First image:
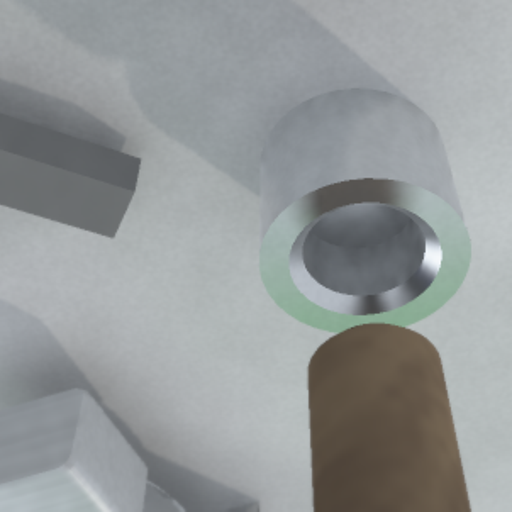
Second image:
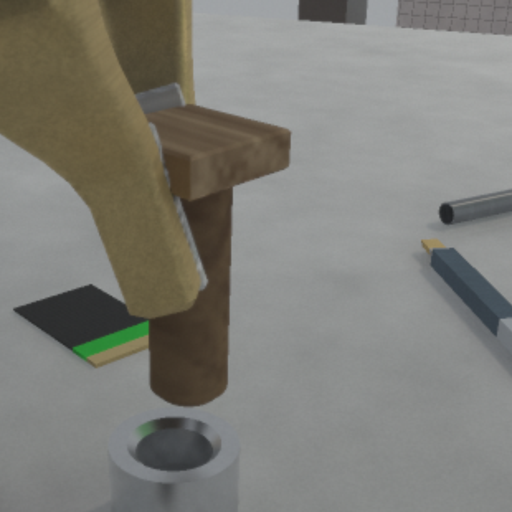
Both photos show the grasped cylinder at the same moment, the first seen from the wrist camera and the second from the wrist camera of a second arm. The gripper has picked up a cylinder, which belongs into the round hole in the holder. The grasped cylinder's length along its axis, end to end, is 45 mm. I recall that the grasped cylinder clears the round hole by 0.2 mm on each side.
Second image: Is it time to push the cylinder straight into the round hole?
Not yet. Move the cylinder 2 mm to the left. Then slide it straight in.
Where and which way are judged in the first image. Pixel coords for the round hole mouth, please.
(365, 261)
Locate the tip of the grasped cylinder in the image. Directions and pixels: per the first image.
(372, 357)
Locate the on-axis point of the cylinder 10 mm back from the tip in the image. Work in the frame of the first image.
(383, 448)
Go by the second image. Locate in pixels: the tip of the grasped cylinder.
(188, 391)
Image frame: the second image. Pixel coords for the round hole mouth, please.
(174, 442)
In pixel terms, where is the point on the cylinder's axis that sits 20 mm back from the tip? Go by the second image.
(189, 282)
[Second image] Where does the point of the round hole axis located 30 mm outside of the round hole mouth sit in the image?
(173, 285)
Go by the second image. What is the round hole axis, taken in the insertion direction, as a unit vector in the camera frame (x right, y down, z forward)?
[-0.02, 0.90, 0.43]
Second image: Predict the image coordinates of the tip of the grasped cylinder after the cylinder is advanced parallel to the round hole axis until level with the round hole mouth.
(188, 444)
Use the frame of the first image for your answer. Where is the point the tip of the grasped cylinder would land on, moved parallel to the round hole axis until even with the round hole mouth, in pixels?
(363, 278)
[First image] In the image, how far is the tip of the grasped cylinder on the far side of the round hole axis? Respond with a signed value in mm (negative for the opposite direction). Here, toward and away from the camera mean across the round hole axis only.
2
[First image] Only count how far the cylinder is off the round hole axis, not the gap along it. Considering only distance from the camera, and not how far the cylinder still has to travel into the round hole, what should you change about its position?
Move it closer to the camera
